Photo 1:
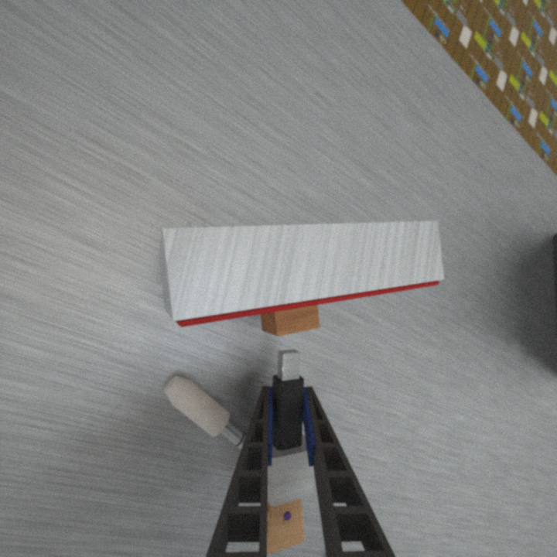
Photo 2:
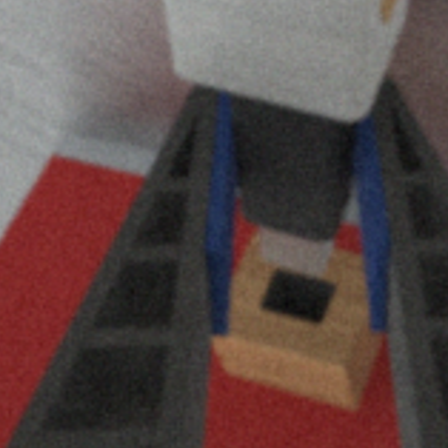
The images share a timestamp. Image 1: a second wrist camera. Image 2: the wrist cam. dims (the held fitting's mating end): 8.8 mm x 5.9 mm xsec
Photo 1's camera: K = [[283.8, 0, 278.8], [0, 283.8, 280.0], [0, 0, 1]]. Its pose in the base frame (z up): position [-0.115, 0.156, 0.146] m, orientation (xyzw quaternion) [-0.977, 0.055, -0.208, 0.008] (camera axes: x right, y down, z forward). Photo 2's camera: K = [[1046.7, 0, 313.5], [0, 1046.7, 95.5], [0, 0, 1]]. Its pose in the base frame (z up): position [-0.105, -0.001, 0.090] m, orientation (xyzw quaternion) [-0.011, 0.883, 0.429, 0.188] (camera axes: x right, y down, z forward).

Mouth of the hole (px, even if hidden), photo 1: (290, 329)
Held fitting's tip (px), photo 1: (289, 351)
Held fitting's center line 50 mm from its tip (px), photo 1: (285, 458)
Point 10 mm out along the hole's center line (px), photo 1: (292, 351)
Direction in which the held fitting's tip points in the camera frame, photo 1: [0.03, -1.00, -0.01]
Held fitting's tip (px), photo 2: (297, 252)
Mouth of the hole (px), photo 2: (298, 296)
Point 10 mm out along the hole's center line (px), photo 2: (286, 260)
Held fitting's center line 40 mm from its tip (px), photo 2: (293, 54)
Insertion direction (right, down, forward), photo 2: [0.14, 0.63, 0.76]
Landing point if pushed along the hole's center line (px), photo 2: (308, 288)
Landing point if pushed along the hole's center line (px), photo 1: (286, 329)

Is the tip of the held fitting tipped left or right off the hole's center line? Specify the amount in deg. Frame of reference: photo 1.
Right, 8 degrees

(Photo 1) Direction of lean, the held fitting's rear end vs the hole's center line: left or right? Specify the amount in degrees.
Left, 8 degrees

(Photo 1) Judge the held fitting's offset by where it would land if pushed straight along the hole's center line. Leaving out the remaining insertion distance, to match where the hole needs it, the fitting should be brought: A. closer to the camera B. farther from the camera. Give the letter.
A

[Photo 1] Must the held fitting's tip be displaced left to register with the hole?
No

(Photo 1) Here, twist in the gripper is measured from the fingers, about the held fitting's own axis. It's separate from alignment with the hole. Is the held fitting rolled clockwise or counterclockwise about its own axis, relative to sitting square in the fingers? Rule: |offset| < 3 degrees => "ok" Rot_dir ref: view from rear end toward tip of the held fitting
Clockwise

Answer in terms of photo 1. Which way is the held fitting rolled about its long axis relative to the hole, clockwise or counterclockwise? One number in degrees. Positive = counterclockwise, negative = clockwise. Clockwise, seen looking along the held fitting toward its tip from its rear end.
2

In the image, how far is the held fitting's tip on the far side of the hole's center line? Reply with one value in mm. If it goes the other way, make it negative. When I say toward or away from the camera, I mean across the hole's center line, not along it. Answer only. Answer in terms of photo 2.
1
